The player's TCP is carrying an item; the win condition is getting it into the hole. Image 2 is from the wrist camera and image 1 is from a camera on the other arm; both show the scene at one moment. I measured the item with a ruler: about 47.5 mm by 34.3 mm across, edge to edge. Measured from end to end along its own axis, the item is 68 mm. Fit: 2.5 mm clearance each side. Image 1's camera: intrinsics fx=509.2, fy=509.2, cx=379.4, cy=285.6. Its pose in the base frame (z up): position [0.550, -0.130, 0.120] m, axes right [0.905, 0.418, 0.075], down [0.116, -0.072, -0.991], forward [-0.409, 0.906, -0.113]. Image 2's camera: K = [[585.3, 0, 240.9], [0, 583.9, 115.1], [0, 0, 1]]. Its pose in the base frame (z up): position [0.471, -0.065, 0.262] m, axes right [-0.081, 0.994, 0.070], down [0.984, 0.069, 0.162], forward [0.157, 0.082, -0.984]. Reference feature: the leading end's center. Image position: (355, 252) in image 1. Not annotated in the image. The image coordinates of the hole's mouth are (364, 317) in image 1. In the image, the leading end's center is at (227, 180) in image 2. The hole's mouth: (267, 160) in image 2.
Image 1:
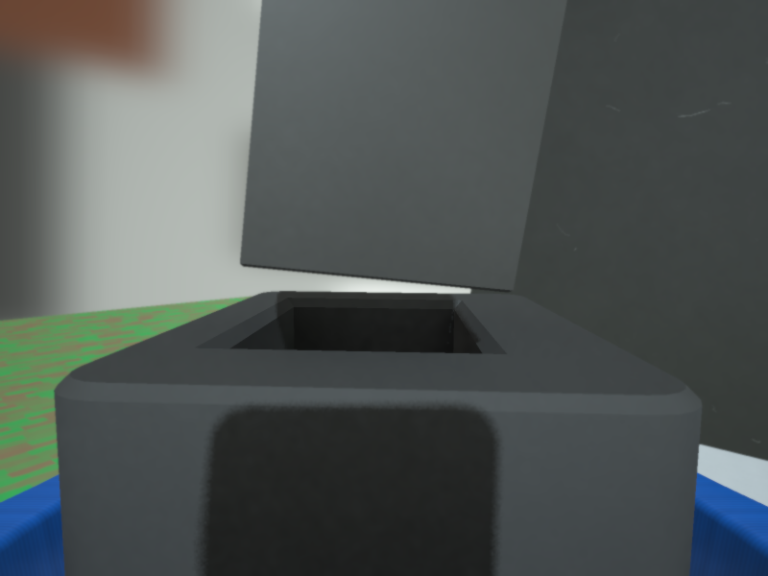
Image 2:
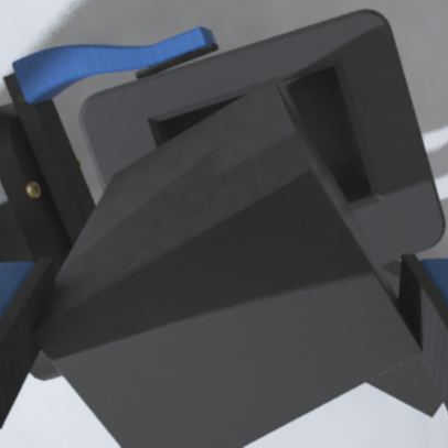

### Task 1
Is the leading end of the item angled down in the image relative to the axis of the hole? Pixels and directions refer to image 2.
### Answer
No
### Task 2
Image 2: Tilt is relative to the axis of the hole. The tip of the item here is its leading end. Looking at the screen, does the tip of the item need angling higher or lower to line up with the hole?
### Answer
Lower
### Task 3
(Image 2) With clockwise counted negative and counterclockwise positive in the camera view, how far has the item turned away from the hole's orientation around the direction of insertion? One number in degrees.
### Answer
+14°
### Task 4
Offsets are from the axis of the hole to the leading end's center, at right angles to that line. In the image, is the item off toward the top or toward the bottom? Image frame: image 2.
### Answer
Bottom
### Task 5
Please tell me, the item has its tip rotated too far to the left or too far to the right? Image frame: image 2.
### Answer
Too far to the right.
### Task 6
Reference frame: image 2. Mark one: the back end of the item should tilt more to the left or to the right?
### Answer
right
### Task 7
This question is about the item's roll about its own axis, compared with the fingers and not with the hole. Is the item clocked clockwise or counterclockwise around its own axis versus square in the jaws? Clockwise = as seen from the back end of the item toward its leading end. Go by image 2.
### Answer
Counterclockwise
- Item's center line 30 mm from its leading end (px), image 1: (379, 63)
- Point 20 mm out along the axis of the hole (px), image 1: (365, 212)
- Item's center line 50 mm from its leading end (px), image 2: (228, 279)
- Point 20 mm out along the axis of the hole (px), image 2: (275, 174)
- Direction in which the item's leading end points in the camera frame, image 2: [-0.02, -0.24, 0.97]
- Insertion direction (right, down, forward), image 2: [-0.06, -0.10, 0.99]
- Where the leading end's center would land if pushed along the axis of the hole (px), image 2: (226, 171)
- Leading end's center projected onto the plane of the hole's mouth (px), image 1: (355, 328)
